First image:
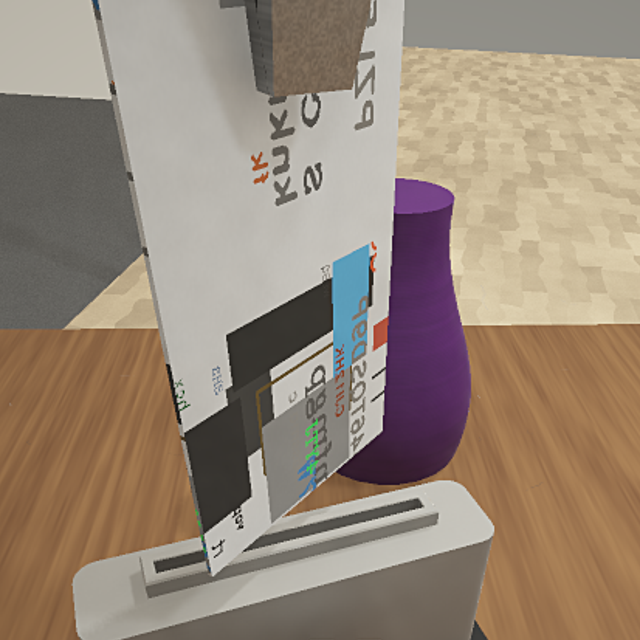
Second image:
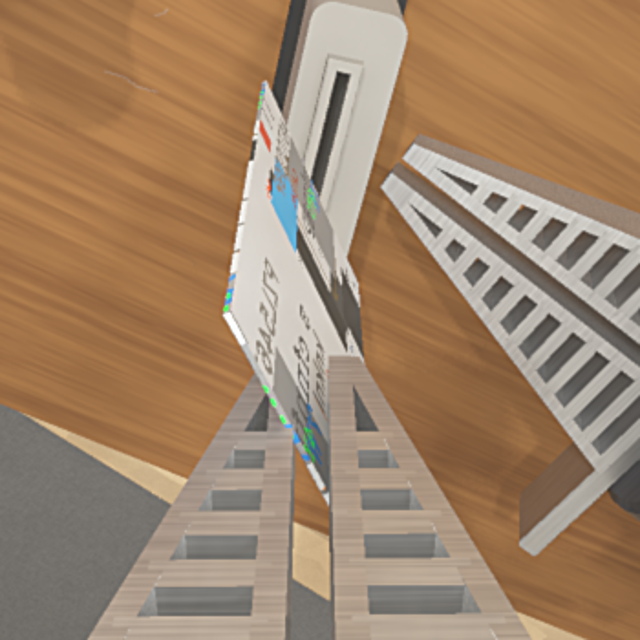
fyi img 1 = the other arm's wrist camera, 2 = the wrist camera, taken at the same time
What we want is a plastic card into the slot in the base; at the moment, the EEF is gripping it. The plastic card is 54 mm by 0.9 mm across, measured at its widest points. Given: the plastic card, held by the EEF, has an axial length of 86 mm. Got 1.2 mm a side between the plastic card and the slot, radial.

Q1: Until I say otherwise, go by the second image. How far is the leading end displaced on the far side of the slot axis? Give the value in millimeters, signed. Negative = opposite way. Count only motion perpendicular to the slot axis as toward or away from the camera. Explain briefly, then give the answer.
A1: The second image: leading end at (313, 188), slot at (315, 185)
The first image: leading end at (306, 494), slot at (295, 532)
Let g be the gap along the axis, d the offset away from the second image's camera, and s the offset to the right in the second image
s ≈ -0.6 mm
In the second image it looks 0.6 mm out along the axis: 0.44 g + 0.9 d = 0.6
In the first image it looks 7.4 mm out along the axis: 0.73 g - 0.31 d - 0.61 s = 7.4
Solving: g = 8.2 mm, d = -3.3 mm
So: -3.3

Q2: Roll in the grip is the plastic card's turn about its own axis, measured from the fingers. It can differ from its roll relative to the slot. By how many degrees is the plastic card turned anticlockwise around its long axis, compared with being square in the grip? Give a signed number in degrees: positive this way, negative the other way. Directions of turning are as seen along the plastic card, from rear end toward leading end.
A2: +22

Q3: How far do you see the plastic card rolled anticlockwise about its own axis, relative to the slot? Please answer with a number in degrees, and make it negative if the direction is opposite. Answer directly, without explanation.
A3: +35

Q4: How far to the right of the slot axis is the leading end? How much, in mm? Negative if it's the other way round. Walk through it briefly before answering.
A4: Leading end at (313, 188), slot at (315, 185)
Gap along the axis ≈ 8.2 mm
Pushed straight in, it lands at (313, 173)
Its miss has a component of 2.7 px to the left
Scale that way ≈ 4.3 px/mm
Offset = 2.7 / 4.3 = 0.6 mm
So: -0.6
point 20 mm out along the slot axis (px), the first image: (290, 453)
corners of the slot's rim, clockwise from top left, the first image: (153, 561), (417, 497), (424, 506), (155, 572)
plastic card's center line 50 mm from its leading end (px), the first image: (294, 231)
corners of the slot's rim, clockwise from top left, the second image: (336, 71), (350, 74), (297, 286), (284, 284)
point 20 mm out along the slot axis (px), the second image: (315, 226)
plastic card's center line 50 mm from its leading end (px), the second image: (312, 316)
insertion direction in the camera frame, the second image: [-0.02, -0.46, 0.89]
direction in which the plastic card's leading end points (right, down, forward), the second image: [-0.02, -0.46, 0.89]
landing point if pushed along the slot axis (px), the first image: (307, 525)

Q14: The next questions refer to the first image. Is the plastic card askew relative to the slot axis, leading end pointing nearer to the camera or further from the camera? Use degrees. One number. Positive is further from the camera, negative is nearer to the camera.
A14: 0
